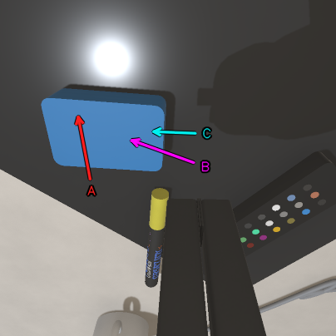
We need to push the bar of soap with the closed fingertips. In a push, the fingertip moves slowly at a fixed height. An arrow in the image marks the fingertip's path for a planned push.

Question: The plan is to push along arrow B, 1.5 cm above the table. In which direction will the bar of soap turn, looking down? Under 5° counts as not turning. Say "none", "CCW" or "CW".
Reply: none
